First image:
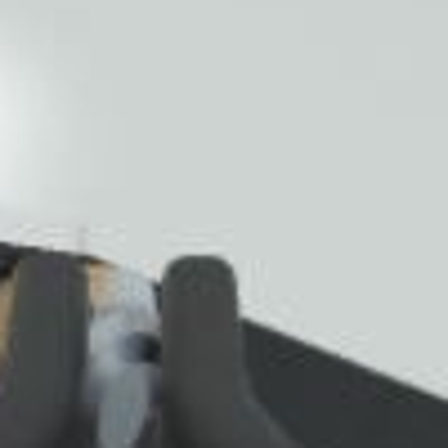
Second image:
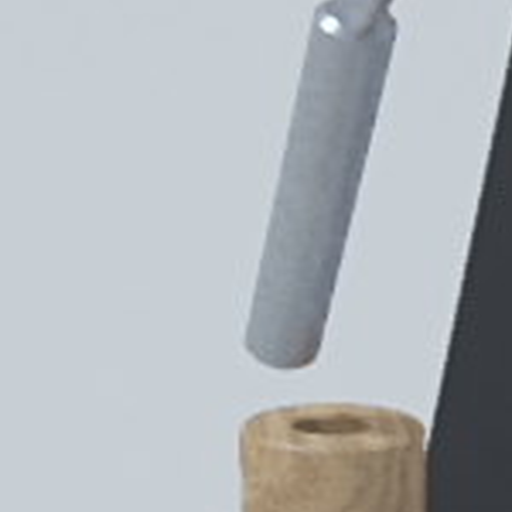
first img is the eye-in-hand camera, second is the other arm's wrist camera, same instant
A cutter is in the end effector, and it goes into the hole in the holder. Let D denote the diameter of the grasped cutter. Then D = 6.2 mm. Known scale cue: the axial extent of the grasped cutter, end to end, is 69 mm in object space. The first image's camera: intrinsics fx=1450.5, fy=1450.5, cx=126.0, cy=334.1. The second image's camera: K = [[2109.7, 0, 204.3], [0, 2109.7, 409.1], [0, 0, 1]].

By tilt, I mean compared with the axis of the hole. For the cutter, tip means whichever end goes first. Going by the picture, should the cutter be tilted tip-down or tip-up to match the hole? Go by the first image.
tip-down
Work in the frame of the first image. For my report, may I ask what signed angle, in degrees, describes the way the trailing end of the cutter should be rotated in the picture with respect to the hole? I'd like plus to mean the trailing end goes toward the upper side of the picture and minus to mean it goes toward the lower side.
+6.7°
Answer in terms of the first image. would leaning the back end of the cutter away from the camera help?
yes
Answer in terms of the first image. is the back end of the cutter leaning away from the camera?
no
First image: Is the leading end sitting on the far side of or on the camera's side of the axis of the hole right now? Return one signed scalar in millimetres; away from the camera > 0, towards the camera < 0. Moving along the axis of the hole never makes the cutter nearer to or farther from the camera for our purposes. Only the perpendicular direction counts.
-0.5
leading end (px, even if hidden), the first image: (125, 294)
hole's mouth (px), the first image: (102, 333)
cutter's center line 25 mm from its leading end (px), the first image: (124, 322)
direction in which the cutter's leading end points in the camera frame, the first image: [0.00, -0.13, 0.99]
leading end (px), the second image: (280, 351)
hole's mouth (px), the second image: (332, 423)
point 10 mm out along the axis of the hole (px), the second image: (332, 304)
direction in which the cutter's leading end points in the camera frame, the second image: [-0.16, 0.76, 0.63]
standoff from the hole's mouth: 6.4 mm
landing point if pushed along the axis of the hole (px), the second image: (280, 427)
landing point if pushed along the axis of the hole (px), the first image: (100, 294)
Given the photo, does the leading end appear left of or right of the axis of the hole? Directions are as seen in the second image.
left
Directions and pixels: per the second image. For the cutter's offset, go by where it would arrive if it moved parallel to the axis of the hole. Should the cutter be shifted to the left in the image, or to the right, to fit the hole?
It should be shifted to the right.
